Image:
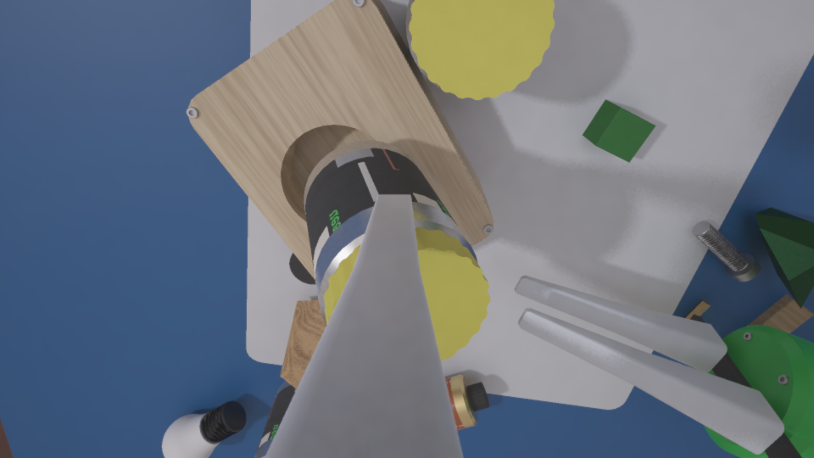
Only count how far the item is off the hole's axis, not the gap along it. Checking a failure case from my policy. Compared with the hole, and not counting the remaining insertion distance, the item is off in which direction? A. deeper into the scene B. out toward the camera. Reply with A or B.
B
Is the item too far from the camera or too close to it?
Too close to the camera, by 5.6 mm.
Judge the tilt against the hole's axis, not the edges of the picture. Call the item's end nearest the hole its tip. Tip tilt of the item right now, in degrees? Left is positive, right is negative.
+17°
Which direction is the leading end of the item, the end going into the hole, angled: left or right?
left
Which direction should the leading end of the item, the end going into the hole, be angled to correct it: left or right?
right
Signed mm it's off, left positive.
-14.8 mm
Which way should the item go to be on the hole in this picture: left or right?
left
